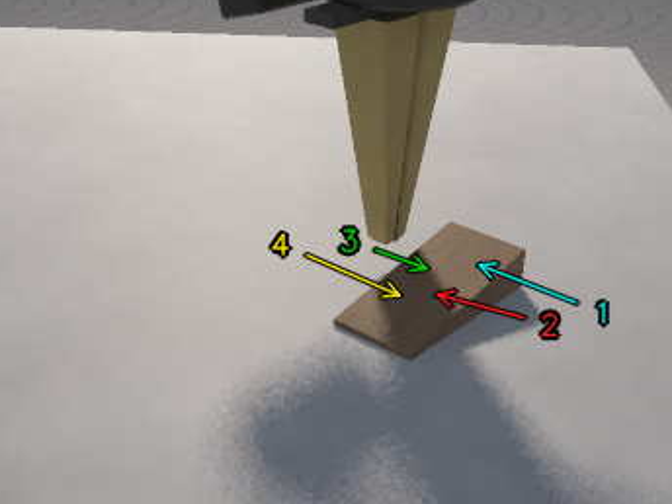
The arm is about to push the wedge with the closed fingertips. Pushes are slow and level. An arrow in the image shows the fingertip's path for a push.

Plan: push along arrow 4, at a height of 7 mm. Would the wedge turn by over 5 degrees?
Yes.
